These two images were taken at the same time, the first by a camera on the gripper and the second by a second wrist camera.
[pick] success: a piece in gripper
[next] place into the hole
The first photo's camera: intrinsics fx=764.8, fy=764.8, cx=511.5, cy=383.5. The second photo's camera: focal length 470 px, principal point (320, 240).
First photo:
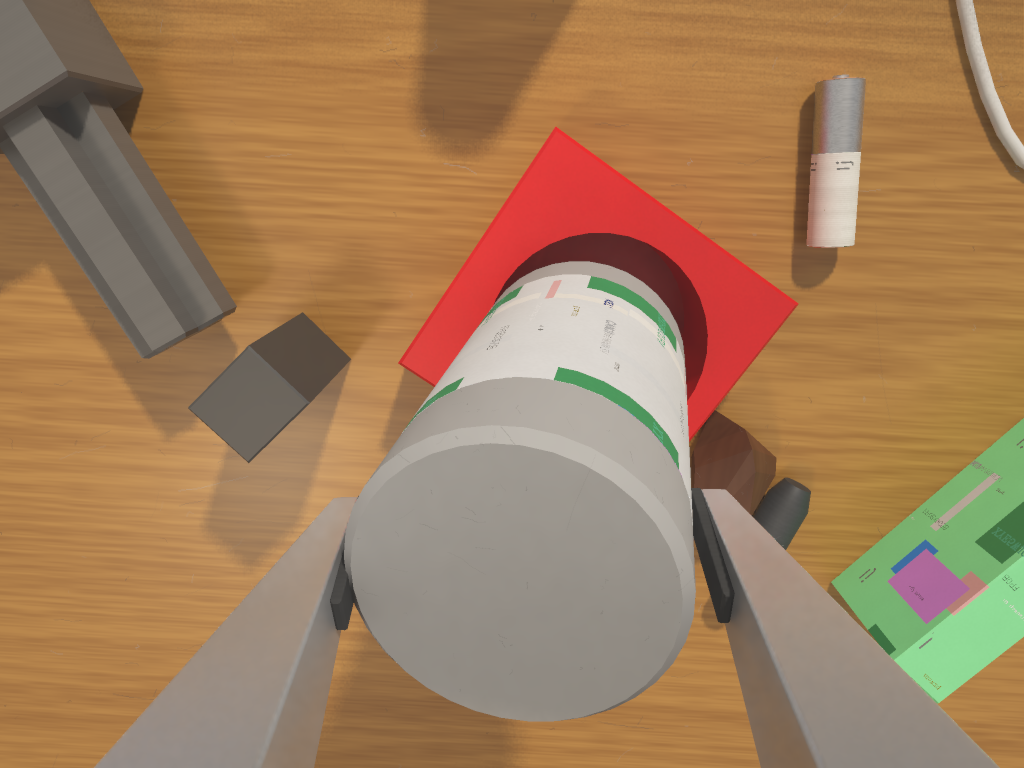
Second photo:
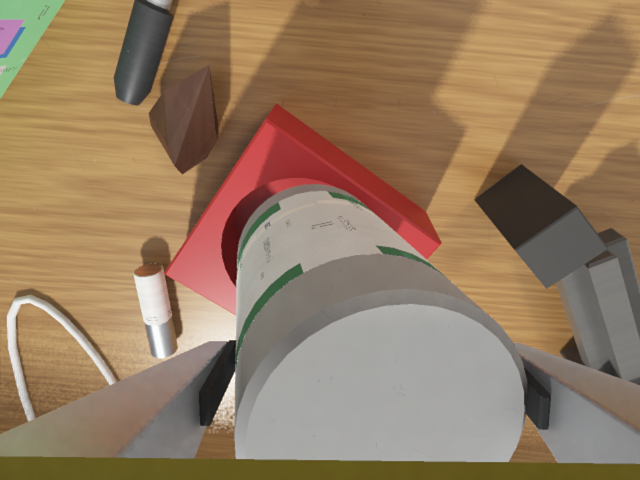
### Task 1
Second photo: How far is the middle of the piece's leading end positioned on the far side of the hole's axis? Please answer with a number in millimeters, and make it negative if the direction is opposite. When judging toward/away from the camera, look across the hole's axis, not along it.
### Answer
-3.2

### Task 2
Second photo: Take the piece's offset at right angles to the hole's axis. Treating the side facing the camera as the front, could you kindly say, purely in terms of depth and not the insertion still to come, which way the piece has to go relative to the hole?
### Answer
Toward the back

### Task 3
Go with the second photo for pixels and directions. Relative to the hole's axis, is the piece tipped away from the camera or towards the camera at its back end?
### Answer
Towards

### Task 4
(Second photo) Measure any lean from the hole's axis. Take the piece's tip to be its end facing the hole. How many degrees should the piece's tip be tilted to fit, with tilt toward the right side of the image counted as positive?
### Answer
9°

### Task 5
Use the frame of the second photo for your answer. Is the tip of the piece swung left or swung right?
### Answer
It's swung left.
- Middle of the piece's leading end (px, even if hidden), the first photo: (580, 359)
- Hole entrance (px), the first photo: (596, 345)
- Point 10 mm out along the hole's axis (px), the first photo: (599, 352)
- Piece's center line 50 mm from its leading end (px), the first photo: (556, 438)
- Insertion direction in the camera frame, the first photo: [0.01, -0.26, 0.97]
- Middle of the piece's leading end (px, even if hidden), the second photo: (311, 255)
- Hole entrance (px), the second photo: (299, 252)
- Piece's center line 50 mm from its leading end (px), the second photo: (334, 308)
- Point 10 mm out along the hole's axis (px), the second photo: (297, 264)
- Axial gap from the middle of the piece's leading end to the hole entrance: 7.1 mm
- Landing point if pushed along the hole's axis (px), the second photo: (311, 247)
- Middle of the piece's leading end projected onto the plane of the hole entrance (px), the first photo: (578, 354)

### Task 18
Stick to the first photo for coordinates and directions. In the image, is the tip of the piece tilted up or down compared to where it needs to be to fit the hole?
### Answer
up
